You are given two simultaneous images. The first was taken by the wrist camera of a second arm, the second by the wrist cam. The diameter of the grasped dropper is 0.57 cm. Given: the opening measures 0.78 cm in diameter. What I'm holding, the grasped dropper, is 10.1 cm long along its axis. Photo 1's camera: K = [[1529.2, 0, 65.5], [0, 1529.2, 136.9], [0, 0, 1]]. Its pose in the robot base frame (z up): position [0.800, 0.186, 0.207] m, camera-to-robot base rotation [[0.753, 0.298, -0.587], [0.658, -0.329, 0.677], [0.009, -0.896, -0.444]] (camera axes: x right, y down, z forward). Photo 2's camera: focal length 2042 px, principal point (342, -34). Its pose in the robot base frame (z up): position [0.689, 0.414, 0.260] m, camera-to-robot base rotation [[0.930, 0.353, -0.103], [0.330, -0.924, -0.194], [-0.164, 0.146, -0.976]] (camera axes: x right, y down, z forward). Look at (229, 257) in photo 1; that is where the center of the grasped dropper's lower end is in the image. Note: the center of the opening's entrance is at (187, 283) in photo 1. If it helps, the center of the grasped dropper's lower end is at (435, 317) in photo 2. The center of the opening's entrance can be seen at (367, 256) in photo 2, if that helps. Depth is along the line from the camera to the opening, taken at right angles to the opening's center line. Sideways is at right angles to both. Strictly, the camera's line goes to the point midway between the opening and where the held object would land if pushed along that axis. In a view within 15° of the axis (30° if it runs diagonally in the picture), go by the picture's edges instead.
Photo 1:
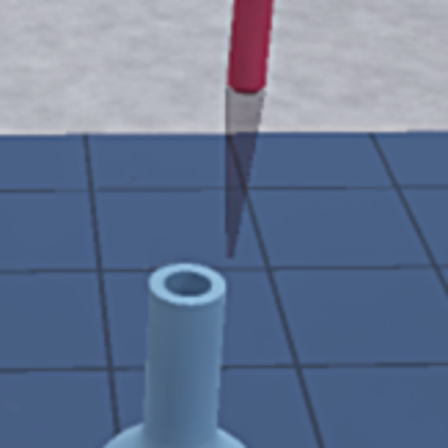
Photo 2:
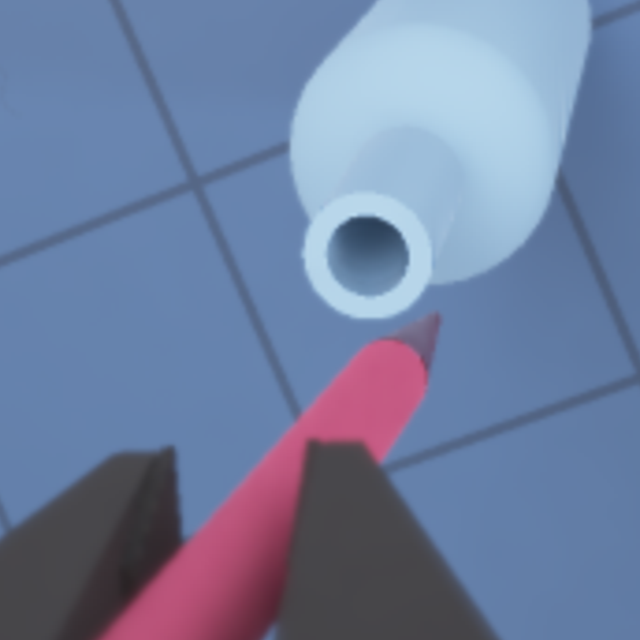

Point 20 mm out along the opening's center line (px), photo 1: (193, 170)
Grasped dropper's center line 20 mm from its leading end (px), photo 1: (241, 131)
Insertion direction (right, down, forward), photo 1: [-0.01, 0.90, 0.44]
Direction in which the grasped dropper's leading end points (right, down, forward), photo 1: [-0.05, 0.95, 0.31]
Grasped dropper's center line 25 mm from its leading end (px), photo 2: (392, 373)
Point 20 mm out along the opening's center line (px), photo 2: (330, 325)
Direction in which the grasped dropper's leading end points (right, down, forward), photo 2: [0.17, 0.00, 0.98]
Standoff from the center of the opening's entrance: 8 mm
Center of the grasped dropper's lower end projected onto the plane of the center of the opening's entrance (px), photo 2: (445, 290)
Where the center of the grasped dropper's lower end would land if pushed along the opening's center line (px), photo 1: (226, 302)
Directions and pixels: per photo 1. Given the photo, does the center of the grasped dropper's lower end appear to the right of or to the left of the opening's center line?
Right
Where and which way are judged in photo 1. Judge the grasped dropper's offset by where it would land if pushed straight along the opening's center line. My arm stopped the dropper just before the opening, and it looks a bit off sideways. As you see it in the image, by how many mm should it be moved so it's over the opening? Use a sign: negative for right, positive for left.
+6 mm
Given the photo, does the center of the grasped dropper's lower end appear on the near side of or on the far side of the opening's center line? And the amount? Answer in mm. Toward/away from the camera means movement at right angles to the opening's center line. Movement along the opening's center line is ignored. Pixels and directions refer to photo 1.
5 mm to the near side
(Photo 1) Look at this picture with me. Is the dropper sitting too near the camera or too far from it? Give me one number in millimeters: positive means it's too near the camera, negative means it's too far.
+5 mm
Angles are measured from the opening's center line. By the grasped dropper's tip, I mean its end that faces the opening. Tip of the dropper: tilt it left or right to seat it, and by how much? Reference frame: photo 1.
Right by 2°
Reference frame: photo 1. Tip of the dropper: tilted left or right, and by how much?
Left by 2°
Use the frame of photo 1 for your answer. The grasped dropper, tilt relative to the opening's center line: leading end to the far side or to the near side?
Near side
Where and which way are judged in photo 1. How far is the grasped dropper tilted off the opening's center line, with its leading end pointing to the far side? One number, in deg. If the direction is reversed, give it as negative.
-8
